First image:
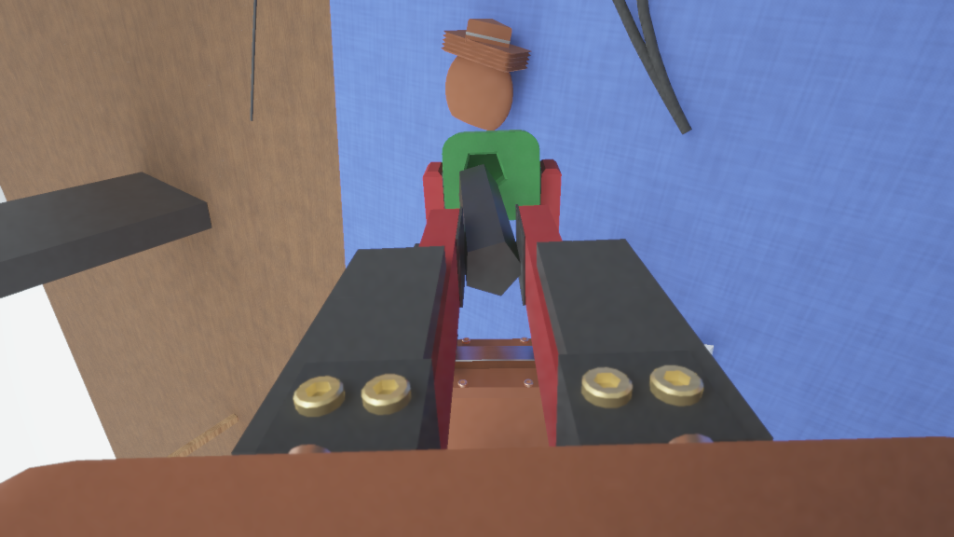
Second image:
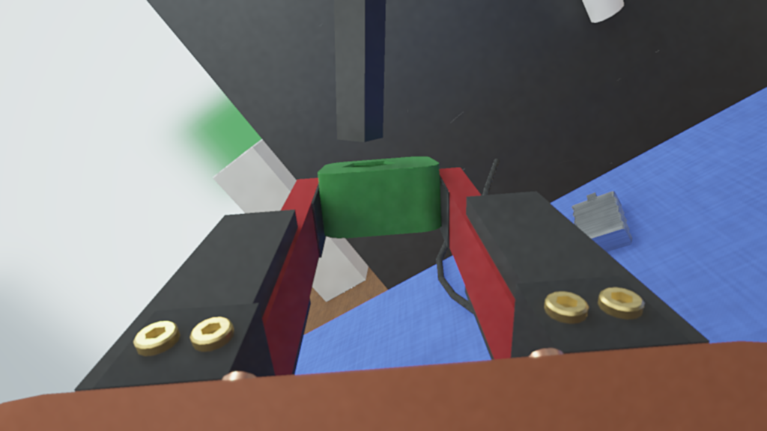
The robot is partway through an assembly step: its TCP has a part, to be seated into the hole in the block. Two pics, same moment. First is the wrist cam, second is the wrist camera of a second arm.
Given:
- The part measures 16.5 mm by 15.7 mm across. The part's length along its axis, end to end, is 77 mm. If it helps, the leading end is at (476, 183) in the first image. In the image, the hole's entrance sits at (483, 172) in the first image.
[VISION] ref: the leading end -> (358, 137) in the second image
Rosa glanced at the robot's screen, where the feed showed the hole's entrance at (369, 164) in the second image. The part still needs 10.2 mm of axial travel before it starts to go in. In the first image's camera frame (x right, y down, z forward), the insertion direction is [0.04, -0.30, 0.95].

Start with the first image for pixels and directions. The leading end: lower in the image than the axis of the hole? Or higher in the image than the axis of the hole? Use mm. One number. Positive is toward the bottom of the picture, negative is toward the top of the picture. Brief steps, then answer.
Leading end at (476, 183), hole at (483, 172)
Gap along the axis ≈ 10.2 mm
Pushed straight in, it lands at (477, 180)
Its miss has a component of 7.8 px toward the bottom of the picture
Scale that way ≈ 2.37 px/mm
Offset = 7.8 / 2.37 = 3.3 mm
Final answer: 3.3

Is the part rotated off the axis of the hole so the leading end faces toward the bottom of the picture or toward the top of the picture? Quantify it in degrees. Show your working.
Leading end at (476, 183)
50 mm back along its center line: (485, 230)
If it were straight, that would be at (470, 206)
The difference has a component of 25.1 px toward the bottom of the picture
At about 3.13 px/mm, that's 25.1 / 3.13 = 8.0 mm
Its tail end leans asin(8.0 / 50) = 9° that way, so its leading end points toward the top of the picture
Final answer: up, 9 deg

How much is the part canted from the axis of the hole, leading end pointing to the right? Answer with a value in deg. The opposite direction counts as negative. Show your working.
Leading end at (476, 183)
50 mm back along its center line: (485, 230)
If it were straight, that would be at (470, 206)
The difference has a component of 15.3 px to the right
At about 3.17 px/mm, that's 15.3 / 3.17 = 4.8 mm
Its tail end leans asin(4.8 / 50) = 6° that way, so its leading end points to the left
Final answer: -6

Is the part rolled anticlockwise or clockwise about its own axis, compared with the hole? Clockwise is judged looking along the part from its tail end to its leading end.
anticlockwise

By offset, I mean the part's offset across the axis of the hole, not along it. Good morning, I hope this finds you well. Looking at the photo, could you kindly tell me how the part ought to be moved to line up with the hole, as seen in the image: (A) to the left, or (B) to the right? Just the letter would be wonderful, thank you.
B

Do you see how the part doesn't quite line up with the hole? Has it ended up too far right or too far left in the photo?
It's ended up too far left.
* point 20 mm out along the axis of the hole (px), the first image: (482, 178)
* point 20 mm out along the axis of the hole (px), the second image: (364, 108)
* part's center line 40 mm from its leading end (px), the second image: (358, 11)
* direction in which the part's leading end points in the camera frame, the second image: [-0.02, 0.92, 0.38]
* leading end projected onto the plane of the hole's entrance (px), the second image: (361, 165)
